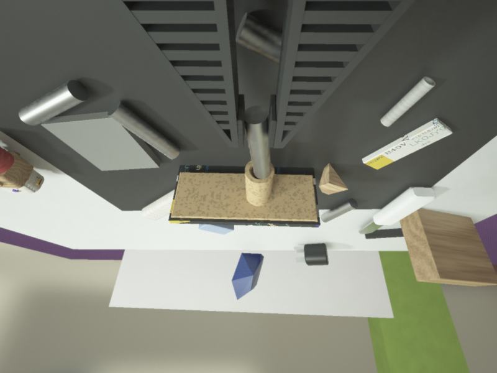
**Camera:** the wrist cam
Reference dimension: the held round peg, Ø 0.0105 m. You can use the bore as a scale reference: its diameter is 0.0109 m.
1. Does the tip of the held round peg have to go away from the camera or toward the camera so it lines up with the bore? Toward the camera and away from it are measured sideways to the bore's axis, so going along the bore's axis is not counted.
Away

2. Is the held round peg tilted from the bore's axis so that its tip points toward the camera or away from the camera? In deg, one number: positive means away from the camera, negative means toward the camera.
1

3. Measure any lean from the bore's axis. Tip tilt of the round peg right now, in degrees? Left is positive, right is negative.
-6°

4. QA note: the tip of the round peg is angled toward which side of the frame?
Right

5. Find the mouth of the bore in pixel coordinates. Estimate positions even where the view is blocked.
[259, 170]

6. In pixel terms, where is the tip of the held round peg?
[262, 171]

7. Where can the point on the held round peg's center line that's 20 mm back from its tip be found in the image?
[260, 151]

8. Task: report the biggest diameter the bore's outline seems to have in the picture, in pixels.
18

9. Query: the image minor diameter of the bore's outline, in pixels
15

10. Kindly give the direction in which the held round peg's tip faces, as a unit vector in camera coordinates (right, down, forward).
[0.12, 0.46, 0.88]

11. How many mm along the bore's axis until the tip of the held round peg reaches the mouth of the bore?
1.8 mm

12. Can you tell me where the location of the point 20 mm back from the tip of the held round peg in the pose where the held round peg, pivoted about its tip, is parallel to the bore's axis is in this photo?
[264, 151]

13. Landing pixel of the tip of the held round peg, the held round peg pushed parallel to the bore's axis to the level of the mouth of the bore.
[262, 173]
